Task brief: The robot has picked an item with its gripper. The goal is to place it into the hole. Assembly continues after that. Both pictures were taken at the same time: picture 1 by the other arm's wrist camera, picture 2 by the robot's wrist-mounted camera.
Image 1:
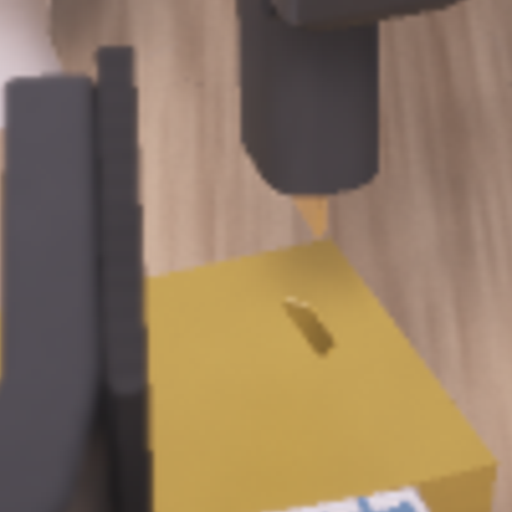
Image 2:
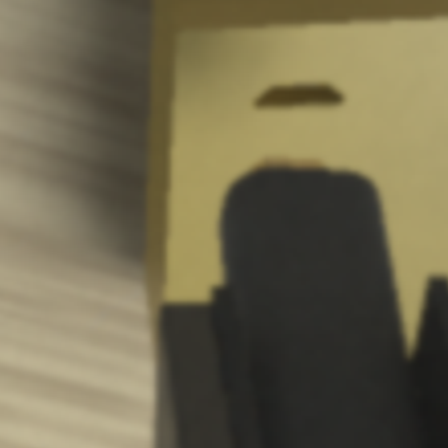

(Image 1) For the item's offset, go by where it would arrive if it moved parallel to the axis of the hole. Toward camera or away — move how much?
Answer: 2.0 mm toward the camera.
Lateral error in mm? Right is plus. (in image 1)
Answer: -0.9 mm
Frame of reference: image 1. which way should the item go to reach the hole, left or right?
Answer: right
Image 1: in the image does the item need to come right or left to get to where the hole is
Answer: right
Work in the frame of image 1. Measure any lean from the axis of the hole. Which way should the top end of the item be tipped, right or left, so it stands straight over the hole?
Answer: It should be tipped right.
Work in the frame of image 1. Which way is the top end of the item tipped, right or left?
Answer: It's tipped left.
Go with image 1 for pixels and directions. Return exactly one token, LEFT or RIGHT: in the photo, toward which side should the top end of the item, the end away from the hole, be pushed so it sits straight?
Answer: RIGHT
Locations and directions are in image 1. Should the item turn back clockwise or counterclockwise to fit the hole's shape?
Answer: counterclockwise
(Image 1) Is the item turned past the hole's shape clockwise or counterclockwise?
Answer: clockwise
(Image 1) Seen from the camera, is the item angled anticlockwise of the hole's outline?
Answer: No
